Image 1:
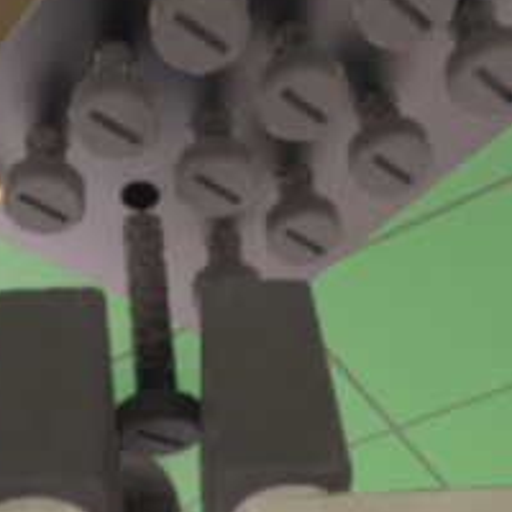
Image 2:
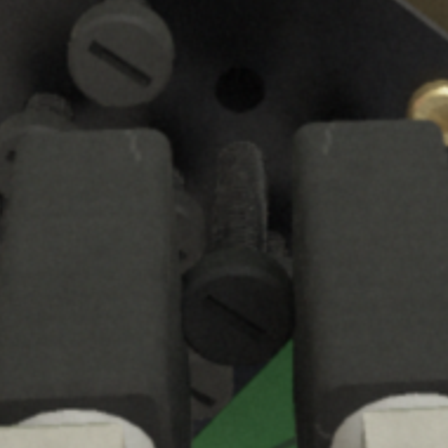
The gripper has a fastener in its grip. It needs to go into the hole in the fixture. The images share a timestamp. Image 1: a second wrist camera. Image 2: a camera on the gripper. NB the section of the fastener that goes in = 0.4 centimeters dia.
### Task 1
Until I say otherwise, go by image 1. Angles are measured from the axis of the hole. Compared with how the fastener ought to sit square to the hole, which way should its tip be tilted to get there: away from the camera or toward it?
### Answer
Away from the camera
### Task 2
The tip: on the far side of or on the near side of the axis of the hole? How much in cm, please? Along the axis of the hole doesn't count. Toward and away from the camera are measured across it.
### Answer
0.29 cm to the near side
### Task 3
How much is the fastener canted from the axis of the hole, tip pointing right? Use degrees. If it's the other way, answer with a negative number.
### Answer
-2
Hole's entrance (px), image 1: (140, 195)
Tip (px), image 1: (142, 223)
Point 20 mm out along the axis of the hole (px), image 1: (145, 346)
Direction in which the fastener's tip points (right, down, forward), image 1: [-0.10, -0.87, 0.48]
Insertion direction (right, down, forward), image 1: [-0.06, -0.82, 0.57]
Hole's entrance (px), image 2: (240, 90)
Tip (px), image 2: (242, 163)
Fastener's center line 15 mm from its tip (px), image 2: (239, 255)
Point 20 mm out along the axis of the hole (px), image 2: (247, 223)
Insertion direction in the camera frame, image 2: [-0.06, -0.59, 0.80]
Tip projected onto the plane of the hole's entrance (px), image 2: (239, 120)
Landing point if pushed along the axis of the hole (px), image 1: (140, 174)
